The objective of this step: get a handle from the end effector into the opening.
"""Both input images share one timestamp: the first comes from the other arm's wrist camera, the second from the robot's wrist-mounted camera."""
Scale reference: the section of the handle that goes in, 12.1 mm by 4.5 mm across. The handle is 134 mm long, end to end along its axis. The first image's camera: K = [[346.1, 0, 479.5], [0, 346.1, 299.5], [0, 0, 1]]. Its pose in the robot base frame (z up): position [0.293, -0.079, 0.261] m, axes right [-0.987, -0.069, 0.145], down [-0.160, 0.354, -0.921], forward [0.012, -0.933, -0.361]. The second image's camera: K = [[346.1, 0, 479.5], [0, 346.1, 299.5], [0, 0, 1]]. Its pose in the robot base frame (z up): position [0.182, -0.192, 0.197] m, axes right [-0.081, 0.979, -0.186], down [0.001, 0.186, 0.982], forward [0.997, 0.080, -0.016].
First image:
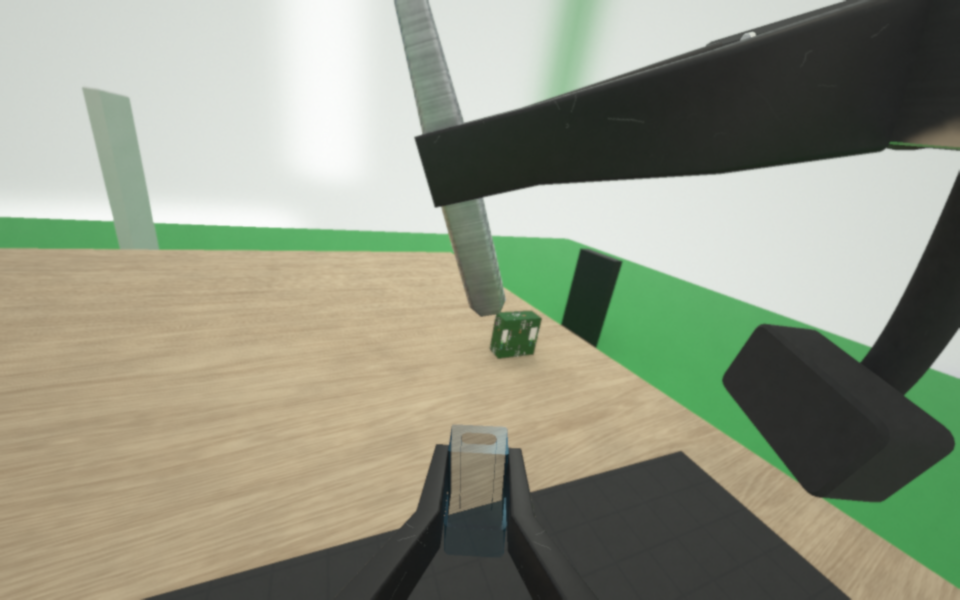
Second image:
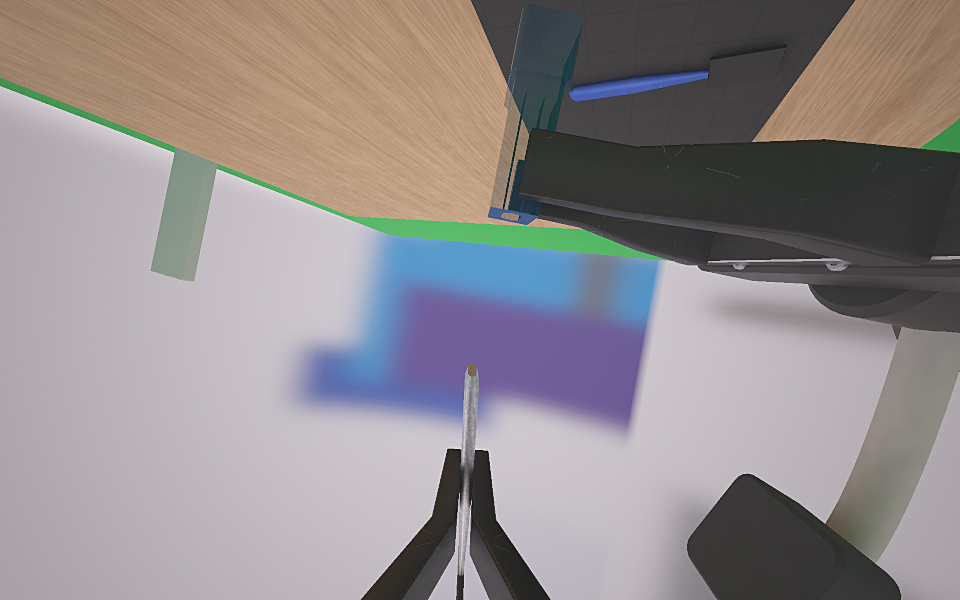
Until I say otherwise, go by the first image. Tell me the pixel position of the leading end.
(490, 313)
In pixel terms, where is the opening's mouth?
(478, 438)
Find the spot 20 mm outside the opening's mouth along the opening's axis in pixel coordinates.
(480, 393)
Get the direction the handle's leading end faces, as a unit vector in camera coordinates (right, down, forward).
[0.23, 0.86, 0.47]
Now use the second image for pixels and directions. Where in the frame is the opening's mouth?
(510, 216)
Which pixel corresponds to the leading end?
(472, 369)
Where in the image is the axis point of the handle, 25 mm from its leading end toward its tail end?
(468, 433)
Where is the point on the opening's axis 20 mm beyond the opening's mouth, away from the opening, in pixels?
(498, 280)
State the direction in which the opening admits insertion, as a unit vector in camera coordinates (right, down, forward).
[0.19, -0.98, -0.09]
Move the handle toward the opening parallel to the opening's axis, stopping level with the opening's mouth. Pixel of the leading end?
(502, 214)
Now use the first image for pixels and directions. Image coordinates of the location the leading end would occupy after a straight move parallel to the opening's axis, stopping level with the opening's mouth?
(483, 433)
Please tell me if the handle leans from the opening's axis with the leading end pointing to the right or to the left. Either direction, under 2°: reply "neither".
Right
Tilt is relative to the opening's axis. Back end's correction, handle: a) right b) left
a
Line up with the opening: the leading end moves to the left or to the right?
Left
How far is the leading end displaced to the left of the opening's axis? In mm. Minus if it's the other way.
-1.8
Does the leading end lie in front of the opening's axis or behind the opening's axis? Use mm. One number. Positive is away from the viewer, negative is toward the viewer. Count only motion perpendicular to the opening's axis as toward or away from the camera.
+2.7
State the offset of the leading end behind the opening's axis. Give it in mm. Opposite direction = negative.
+2.7
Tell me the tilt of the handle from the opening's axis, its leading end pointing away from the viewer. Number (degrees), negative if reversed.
+8
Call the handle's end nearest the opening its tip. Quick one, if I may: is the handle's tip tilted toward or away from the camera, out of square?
Away
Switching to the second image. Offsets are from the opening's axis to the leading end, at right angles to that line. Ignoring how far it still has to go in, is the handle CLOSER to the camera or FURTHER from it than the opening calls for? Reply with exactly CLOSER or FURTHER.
CLOSER
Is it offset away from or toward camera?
Toward
